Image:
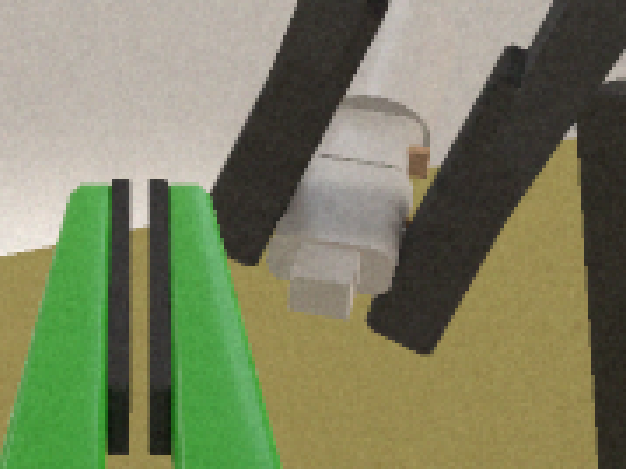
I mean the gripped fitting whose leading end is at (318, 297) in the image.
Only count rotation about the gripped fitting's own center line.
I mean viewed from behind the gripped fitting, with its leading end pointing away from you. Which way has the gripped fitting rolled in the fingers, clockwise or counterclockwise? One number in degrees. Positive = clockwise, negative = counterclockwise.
+19

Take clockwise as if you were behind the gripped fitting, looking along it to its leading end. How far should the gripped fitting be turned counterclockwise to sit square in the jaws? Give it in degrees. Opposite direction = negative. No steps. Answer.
+19

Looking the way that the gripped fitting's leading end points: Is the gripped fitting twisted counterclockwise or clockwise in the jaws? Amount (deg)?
Clockwise, 19°
